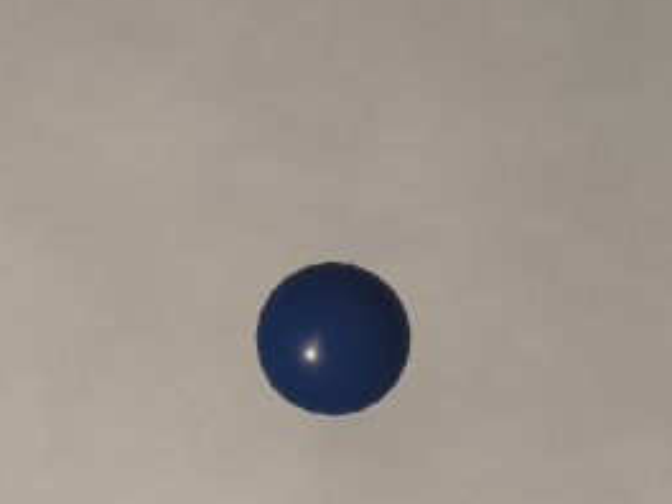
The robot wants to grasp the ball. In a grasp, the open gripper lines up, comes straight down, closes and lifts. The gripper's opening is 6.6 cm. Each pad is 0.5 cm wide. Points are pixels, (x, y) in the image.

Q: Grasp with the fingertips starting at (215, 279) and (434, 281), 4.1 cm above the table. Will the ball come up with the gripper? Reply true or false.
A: false
